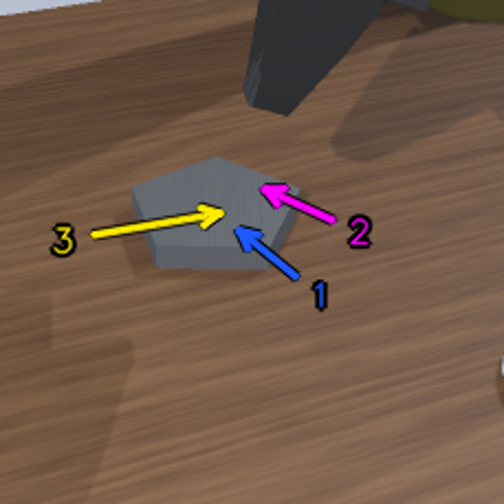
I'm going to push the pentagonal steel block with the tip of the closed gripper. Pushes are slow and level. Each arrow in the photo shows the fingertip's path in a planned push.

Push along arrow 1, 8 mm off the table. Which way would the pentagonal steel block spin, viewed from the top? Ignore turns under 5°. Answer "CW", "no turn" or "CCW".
no turn
